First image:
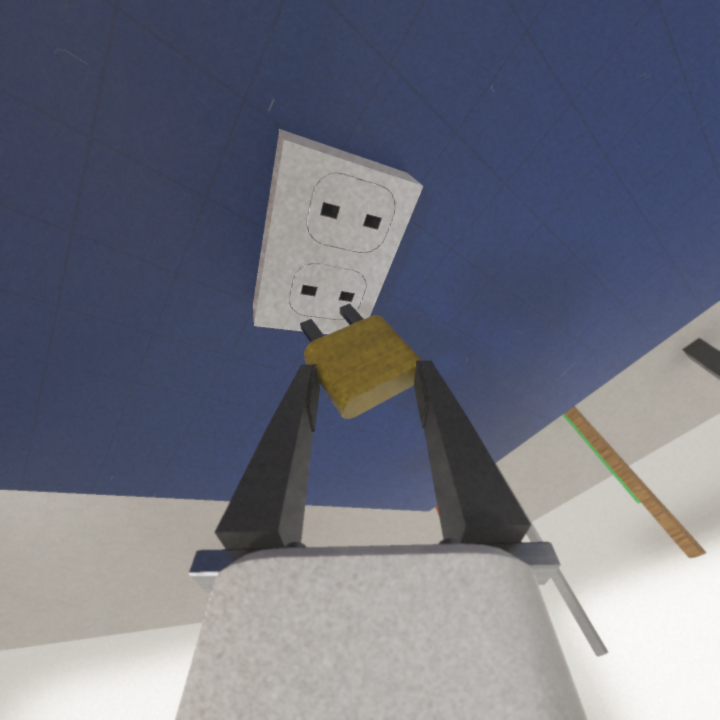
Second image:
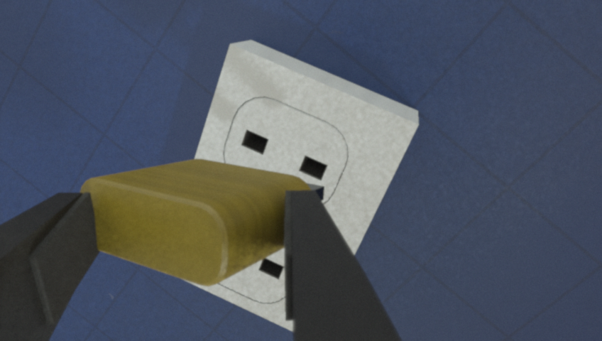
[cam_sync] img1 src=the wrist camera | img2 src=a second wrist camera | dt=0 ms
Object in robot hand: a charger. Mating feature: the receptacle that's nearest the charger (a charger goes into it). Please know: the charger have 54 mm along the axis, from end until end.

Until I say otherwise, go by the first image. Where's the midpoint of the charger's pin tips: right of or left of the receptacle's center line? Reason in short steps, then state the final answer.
Tip at [325, 315], receptacle at [328, 293]
Gap along the axis ≈ 22.5 mm
Pushed straight in, it lands at [318, 291]
Its miss has a component of 8.9 px left
Scale that way ≈ 1.8 px/mm
Offset = 8.9 / 1.8 = 4.9 mm
So: Left

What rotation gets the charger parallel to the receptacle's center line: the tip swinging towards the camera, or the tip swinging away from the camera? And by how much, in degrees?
10° away

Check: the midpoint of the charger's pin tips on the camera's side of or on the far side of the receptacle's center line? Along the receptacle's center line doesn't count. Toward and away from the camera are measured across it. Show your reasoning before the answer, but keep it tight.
The first image: tip at [325, 315], receptacle at [328, 293]
The second image: tip at [282, 184], receptacle at [283, 155]
Let g be the gap along the axis, d the offset away from the first image's camera, and s the offset to the right in the first image
s ≈ -4.9 mm
In the first image it looks 9.6 mm out along the axis: 0.55 g + 0.84 d + 0.02 s = 9.6
In the second image it looks 6.8 mm out along the axis: 0.37 g - 0.61 d + 0.7 s = 6.8
Solving: g = 22.4 mm, d = -3.2 mm
So: Camera's side

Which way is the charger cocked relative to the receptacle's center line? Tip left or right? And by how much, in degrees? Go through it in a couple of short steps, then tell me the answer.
Tip at [325, 315]
50 mm back along its center line: [381, 385]
If it were straight, that would be at [346, 387]
The difference has a component of 34.0 px right
At about 2.42 px/mm, that's 34.0 / 2.42 = 14.0 mm
Its tail end leans asin(14.0 / 50) = 16° that way, so its tip points left
So: 16° left

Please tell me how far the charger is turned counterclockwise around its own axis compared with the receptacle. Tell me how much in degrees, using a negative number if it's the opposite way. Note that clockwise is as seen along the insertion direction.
21

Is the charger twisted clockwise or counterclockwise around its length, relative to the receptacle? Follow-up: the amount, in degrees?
21° counterclockwise

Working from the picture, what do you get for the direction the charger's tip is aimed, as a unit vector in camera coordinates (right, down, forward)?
[-0.53, -0.67, 0.52]

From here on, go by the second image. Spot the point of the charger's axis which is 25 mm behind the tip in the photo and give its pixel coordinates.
[230, 201]

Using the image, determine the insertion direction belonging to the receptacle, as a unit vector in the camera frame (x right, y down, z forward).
[0.22, -0.31, 0.93]

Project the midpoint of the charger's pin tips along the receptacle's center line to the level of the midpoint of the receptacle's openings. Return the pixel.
[299, 162]
